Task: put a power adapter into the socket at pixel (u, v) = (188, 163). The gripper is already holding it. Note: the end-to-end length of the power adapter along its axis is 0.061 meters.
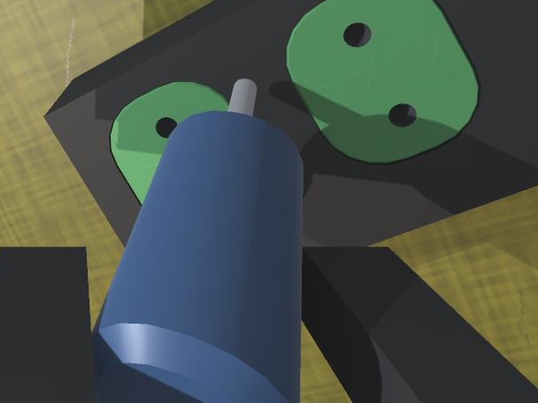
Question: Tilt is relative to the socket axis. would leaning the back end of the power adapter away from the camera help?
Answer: no

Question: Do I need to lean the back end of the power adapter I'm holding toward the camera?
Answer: Yes.

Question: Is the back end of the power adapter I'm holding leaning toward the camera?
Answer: No.

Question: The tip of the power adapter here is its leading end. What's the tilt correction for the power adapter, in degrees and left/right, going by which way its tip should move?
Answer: 14° left

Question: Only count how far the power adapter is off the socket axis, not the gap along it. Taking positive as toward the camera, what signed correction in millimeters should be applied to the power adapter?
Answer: -9 mm

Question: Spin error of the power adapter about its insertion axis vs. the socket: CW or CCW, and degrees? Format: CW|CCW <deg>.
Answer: CW 34

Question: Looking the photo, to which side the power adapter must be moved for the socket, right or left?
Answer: Left
